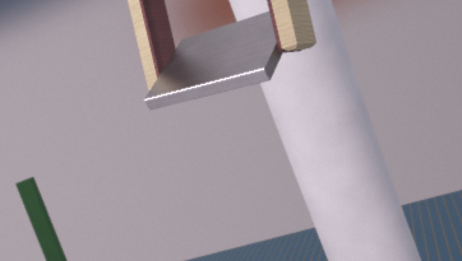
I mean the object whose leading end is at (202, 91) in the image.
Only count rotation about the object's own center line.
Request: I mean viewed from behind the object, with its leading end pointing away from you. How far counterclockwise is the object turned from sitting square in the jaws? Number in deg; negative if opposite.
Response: 2.5
